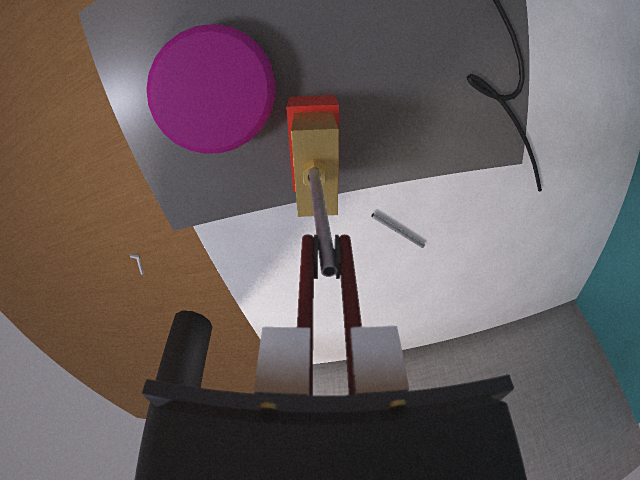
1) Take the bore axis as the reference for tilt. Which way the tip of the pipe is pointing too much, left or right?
It points too much to the left.
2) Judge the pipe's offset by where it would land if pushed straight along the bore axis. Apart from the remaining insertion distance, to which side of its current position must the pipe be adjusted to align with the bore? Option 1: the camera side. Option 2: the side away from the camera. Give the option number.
2
